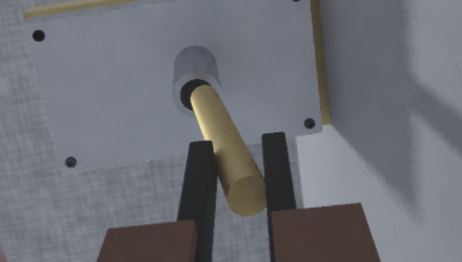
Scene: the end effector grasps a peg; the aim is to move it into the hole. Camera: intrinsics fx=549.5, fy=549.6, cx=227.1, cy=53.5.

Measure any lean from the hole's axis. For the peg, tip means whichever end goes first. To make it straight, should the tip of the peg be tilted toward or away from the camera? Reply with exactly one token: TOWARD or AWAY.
TOWARD
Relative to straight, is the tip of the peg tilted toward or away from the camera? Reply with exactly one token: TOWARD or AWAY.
AWAY
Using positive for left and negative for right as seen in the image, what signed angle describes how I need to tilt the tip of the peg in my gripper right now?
-6.1°
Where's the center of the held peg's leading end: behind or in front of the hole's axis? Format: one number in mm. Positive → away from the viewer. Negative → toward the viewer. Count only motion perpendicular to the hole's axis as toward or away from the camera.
-3.5
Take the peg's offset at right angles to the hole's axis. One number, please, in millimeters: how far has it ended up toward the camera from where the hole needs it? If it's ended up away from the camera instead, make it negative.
+3.5 mm
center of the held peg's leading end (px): [204, 98]
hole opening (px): [197, 95]
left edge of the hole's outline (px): [179, 96]
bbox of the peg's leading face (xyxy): [190, 85, 218, 111]
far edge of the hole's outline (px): [198, 111]
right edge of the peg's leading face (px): [218, 97]
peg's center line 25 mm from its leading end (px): [216, 124]
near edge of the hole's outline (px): [195, 79]
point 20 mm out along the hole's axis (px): [198, 117]
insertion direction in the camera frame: [-0.07, -0.29, 0.95]
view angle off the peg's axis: 19.1°
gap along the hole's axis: 12.6 mm
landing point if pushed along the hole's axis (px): [203, 85]
